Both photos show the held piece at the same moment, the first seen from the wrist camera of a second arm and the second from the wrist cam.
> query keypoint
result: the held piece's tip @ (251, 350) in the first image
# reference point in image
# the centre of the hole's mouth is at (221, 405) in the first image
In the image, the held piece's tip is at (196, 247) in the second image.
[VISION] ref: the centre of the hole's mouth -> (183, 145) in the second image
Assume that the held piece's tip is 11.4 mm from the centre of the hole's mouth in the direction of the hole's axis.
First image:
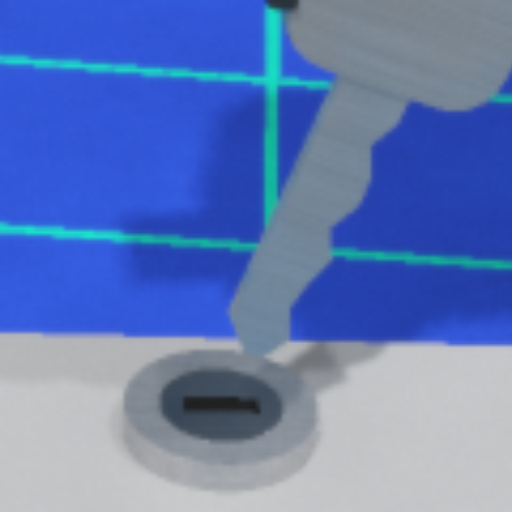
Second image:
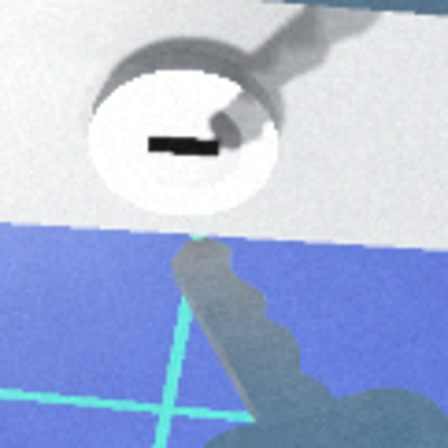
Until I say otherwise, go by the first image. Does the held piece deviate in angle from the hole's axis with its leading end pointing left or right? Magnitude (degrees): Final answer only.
Left, 18 deg
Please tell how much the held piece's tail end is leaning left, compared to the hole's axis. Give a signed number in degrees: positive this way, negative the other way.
-18
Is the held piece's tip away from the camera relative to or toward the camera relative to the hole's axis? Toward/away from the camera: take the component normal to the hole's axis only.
Toward
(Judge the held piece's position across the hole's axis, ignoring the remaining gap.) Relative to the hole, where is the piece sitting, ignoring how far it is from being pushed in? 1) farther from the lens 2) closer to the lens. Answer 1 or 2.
2
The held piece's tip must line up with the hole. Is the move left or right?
Left
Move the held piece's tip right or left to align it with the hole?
Left
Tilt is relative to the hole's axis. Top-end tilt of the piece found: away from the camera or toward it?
The top end is tilted 12° away from the camera.
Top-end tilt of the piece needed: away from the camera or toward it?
The top end needs tilting 12° toward the camera.
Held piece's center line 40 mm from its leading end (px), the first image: (404, 19)
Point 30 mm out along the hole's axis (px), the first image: (241, 174)
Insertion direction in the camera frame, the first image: [-0.10, 0.82, 0.57]
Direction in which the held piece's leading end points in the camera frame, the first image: [-0.41, 0.85, 0.34]
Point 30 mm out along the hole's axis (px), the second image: (172, 328)
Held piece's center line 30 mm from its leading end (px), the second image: (291, 404)
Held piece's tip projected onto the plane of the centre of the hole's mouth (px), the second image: (199, 182)
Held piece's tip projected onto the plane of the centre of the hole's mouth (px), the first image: (243, 434)
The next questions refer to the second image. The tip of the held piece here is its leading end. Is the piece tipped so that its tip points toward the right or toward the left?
Its tip points toward the left.
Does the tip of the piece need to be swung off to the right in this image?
Yes.
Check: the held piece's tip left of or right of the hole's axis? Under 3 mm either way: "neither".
neither
